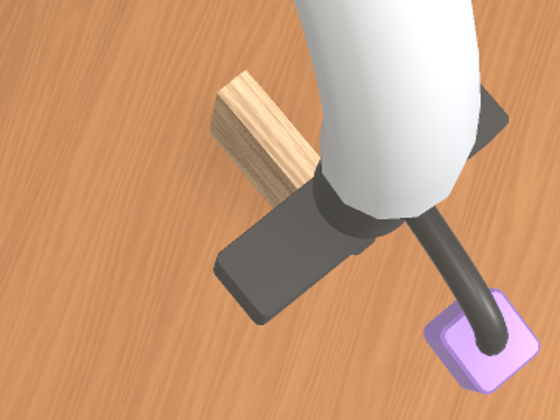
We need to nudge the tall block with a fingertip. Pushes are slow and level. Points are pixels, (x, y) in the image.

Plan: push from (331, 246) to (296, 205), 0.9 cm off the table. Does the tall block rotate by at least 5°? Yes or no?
No
